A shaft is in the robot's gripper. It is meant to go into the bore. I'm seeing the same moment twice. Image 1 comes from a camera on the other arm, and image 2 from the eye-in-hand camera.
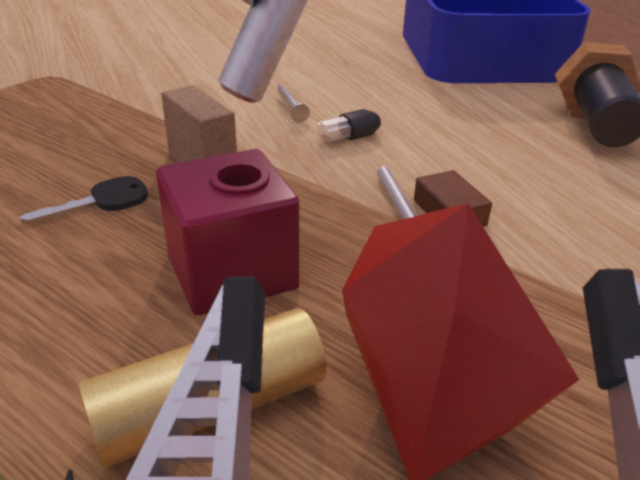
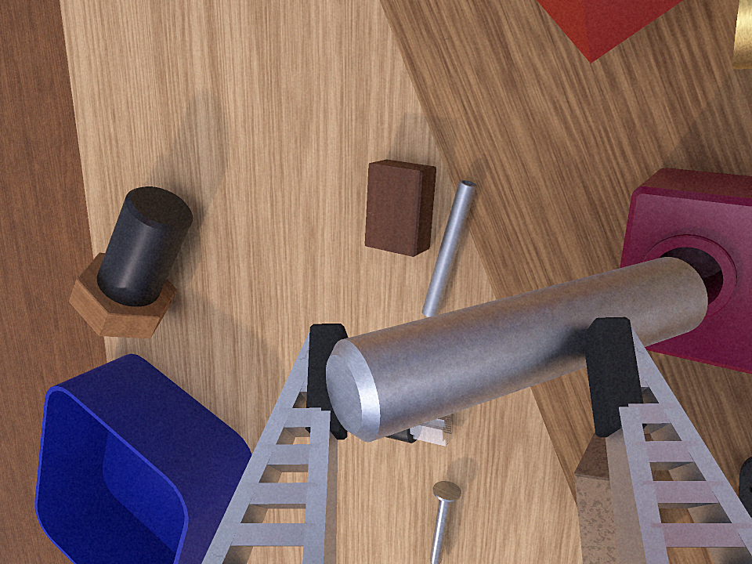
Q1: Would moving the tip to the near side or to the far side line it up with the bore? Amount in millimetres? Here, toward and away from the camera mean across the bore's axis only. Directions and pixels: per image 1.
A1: far side, 6.6 mm

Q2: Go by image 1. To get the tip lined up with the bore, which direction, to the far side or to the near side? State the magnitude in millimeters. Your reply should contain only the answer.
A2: far side, 6.6 mm

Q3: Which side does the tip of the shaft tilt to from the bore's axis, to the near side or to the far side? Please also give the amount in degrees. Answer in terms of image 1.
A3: near side, 13 deg

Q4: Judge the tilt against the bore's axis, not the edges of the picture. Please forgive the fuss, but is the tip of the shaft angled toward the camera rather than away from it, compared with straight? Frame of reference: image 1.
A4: Yes

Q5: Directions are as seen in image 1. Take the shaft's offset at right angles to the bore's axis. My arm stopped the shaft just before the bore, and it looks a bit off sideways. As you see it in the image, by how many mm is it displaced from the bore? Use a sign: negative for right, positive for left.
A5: -1.0 mm

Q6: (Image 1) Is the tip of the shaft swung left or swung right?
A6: It's swung left.
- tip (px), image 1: (237, 94)
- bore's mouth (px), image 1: (239, 174)
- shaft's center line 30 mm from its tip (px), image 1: (275, 10)
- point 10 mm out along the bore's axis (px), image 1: (238, 151)
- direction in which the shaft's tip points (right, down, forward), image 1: [-0.45, 0.85, 0.28]
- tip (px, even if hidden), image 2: (677, 293)
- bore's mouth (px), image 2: (685, 279)
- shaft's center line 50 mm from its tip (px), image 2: (481, 352)
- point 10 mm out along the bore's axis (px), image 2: (681, 290)
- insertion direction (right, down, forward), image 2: [0.51, -0.26, 0.82]
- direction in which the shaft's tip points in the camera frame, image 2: [0.87, -0.19, 0.45]
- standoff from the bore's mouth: 34.6 mm
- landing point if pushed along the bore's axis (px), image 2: (694, 254)
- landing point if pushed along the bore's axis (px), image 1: (242, 183)
